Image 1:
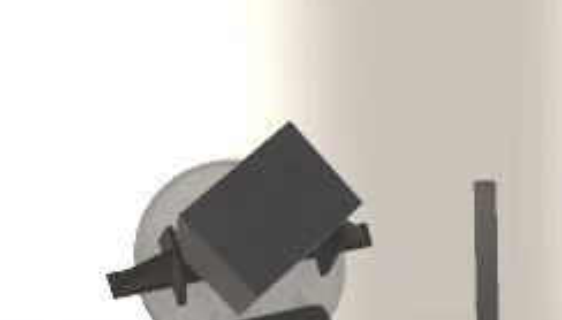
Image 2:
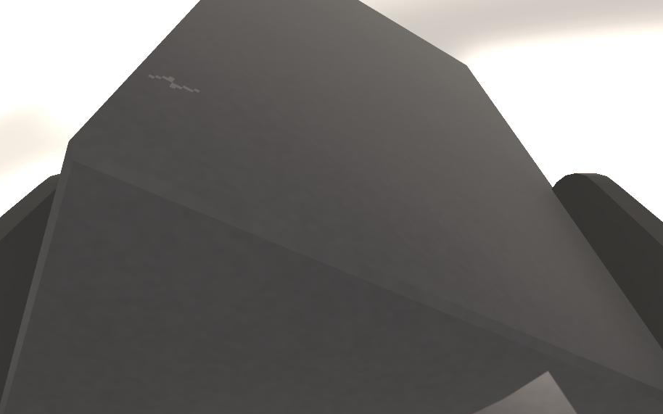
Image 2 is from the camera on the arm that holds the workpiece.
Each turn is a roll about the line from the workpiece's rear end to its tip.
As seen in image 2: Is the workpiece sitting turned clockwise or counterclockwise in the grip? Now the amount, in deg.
29 degrees clockwise

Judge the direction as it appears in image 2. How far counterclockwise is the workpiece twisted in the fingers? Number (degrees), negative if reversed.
-29
